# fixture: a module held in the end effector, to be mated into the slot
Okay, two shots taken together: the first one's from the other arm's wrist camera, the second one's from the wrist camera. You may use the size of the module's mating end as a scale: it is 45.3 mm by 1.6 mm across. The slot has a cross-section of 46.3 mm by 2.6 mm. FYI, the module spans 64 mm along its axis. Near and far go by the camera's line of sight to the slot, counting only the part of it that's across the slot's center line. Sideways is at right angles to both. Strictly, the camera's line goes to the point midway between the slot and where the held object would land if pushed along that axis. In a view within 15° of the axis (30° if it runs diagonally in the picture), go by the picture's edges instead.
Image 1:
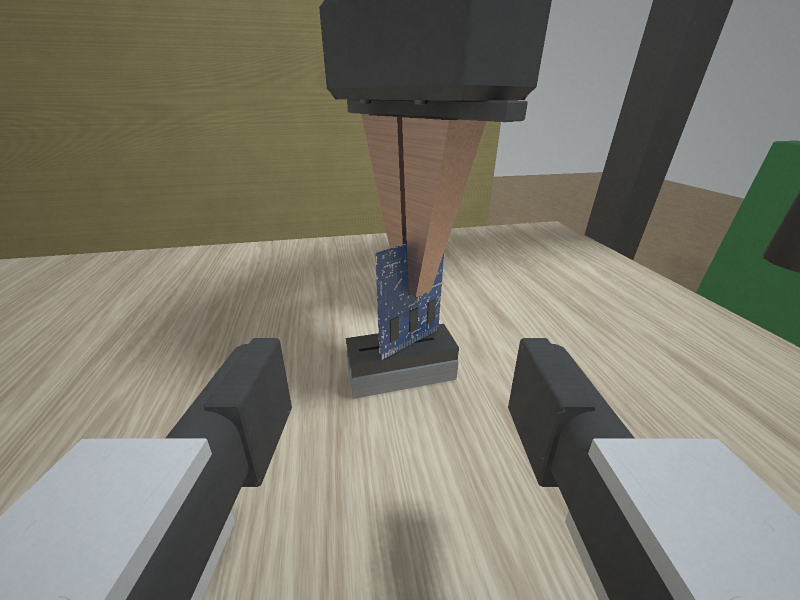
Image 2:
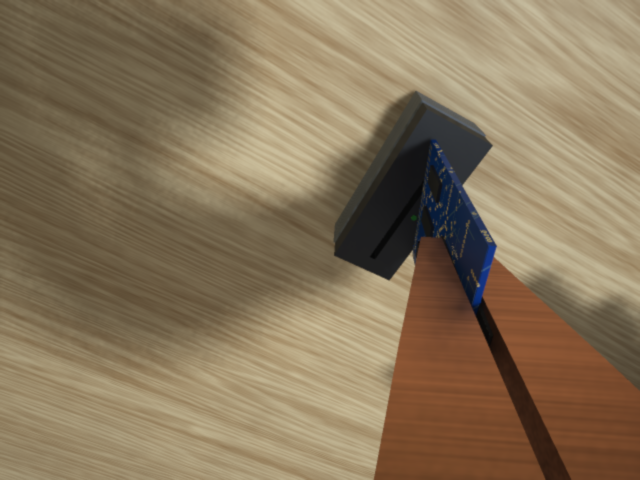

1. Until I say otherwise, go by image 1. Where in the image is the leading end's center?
[410, 343]
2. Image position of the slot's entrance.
[397, 344]
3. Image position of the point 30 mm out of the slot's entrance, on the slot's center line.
[397, 301]
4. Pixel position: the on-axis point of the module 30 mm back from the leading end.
[411, 300]
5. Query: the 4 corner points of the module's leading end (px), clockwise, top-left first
[379, 358], [436, 329], [438, 330], [381, 360]
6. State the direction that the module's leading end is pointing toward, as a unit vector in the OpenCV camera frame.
[0.00, 0.86, 0.51]
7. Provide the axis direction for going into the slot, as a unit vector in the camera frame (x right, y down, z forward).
[0.00, 0.86, 0.51]
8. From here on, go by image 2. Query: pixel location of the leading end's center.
[422, 201]
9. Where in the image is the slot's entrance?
[404, 212]
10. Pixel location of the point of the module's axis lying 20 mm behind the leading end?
[432, 230]
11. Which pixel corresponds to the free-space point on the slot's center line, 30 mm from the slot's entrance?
[415, 259]
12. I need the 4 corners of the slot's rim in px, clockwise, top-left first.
[438, 157], [445, 161], [375, 259], [369, 257]
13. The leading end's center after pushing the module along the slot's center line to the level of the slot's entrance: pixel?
[422, 200]
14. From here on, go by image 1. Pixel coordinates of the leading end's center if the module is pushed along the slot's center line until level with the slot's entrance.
[410, 345]
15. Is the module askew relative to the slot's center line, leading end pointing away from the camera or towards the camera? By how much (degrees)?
0°
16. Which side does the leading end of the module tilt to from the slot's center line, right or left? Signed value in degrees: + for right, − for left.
0
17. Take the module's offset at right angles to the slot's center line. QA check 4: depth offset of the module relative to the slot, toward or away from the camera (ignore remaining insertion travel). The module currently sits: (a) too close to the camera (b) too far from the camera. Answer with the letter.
a
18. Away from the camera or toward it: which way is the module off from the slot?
toward
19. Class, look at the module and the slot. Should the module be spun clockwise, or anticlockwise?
clockwise
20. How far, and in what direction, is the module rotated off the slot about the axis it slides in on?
26 degrees counterclockwise
